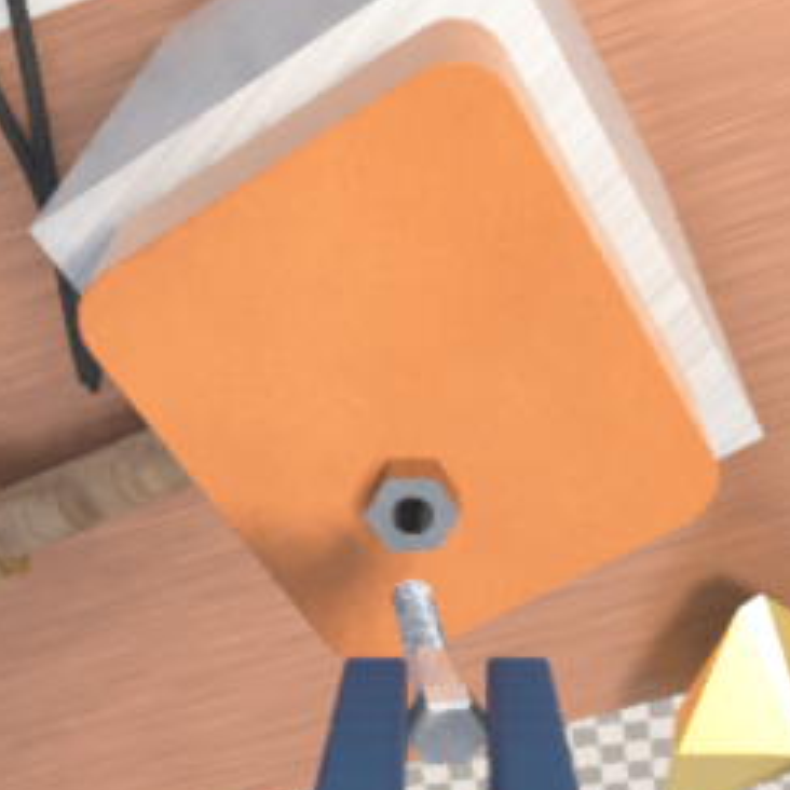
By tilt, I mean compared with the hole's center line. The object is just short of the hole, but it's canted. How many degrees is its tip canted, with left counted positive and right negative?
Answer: +9°
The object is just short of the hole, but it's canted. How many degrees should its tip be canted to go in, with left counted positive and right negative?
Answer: -9°
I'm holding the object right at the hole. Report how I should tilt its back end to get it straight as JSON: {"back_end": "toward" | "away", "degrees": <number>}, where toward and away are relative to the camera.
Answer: {"back_end": "away", "degrees": 5}
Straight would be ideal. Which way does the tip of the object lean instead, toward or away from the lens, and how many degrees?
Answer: Away from the lens, 5°
